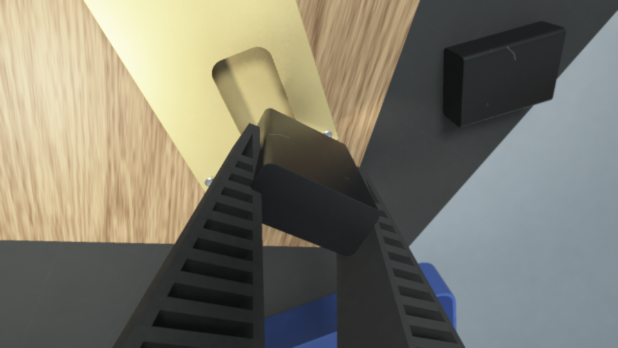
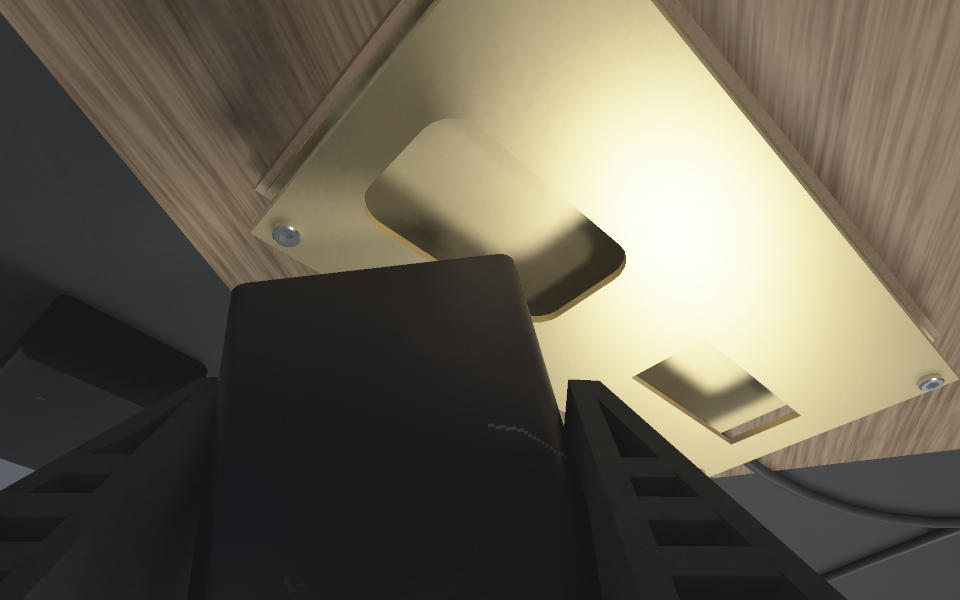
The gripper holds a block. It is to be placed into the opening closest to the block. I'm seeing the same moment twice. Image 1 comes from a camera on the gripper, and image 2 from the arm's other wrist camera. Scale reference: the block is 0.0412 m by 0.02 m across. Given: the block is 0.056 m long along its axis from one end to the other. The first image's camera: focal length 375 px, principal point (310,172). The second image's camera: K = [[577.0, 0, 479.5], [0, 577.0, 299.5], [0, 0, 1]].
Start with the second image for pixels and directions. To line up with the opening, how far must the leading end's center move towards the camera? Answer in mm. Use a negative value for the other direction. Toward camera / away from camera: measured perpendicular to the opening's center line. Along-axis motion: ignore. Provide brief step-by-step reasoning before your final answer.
The second image: leading end at (383,311), opening at (500,236)
The first image: leading end at (298,145), opening at (257,103)
Let g be the gap along the axis, d the offset away from the second image's camera, and s the offset to the right in the second image
s ≈ -19.1 mm
In the second image it looks 10.9 mm out along the axis: 0.64 g + 0.76 d + 0.11 s = 10.9
In the first image it looks 22.5 mm out along the axis: 0.4 g - 0.65 d - 0.65 s = 22.5
Solving: g = 22.4 mm, d = -1.7 mm
Answer: -1.7

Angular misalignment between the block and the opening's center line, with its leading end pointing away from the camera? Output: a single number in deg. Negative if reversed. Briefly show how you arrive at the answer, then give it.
If it were straight, the block would be seen about 48° from end-on
It's seen about 50° from end-on
Its rear end leans 50 - 48 = 2° farther from the camera, so its leading end points closer to the camera
Answer: -2

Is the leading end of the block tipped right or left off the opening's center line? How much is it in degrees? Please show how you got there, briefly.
Leading end at (383,311)
30 mm back along its center line: (398,497)
If it were straight, that would be at (353,494)
The difference has a component of 44.6 px right
At about 8.31 px/mm, that's 44.6 / 8.31 = 5.4 mm
Its rear end leans asin(5.4 / 30) = 10° that way, so its leading end points left
Answer: Left, 10 degrees

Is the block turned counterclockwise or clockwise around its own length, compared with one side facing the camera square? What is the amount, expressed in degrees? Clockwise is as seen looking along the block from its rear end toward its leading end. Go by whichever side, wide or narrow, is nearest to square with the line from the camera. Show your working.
Across its leading end, its midline runs from (246,328) to (512,295)
Square to the camera, that would run from (244,323) to (511,300)
So it's rolled about 3° counterclockwise
Answer: Counterclockwise, 3 degrees

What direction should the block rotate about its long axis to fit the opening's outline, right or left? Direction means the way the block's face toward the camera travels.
Right

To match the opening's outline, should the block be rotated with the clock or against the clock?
with
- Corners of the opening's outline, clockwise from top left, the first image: (206,65), (266,42), (301,135), (250,155)
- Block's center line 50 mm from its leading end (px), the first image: (310,203)
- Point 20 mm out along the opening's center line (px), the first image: (263,121)
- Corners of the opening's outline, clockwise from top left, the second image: (449,101), (640,262), (536,331), (348,208)
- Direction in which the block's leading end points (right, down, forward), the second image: [-0.17, -0.75, 0.64]
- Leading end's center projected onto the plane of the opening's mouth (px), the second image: (397,222)
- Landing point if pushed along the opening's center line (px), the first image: (289,124)
